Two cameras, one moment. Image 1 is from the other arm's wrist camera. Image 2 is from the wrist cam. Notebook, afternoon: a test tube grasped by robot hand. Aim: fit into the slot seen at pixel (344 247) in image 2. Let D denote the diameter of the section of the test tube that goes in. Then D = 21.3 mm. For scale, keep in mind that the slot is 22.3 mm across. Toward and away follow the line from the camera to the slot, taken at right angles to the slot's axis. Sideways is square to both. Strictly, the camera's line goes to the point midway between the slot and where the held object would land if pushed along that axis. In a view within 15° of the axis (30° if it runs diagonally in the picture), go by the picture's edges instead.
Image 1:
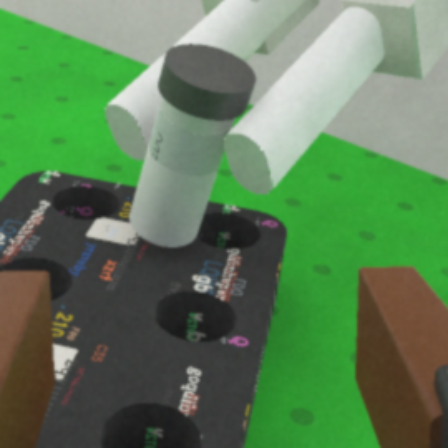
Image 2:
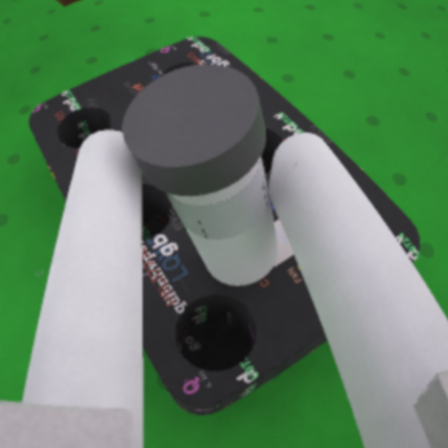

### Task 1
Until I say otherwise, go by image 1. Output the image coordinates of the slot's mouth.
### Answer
(86, 202)
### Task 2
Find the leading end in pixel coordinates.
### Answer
(163, 225)
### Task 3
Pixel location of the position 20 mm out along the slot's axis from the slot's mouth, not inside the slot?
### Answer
(89, 147)
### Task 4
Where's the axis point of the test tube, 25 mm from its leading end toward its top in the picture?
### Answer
(182, 160)
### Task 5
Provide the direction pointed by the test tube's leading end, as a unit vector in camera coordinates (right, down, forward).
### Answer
[-0.24, 0.81, 0.53]
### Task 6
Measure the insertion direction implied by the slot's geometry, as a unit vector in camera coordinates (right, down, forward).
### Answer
[-0.10, 0.91, 0.41]
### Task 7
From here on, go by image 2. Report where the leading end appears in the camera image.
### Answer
(241, 251)
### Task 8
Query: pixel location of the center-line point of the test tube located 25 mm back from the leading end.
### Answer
(224, 204)
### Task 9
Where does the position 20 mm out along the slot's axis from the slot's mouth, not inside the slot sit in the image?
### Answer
(362, 211)
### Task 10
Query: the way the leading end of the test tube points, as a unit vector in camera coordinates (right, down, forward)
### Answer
[0.35, 0.57, 0.74]
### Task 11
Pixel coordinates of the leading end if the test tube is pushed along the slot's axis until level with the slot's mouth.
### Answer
(240, 261)
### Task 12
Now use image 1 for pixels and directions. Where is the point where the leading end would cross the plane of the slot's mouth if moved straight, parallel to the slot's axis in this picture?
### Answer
(161, 242)
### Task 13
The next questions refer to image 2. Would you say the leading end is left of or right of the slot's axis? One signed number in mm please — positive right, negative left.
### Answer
-28.7
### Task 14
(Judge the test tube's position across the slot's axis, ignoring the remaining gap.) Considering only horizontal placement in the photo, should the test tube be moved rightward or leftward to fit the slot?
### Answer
It should be moved rightward.
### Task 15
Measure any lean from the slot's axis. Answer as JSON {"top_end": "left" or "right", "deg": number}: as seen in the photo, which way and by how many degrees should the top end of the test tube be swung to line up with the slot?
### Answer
{"top_end": "right", "deg": 11}
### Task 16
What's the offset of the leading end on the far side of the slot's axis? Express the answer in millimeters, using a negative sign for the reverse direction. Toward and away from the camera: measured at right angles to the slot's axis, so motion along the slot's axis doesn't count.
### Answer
-15.4
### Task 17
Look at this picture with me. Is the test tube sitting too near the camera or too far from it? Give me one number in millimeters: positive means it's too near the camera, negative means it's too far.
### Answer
+15.4 mm
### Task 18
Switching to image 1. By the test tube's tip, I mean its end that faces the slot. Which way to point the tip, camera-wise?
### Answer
Toward the camera.
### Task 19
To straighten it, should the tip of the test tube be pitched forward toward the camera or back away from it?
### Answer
The tip should be pitched forward toward the camera.
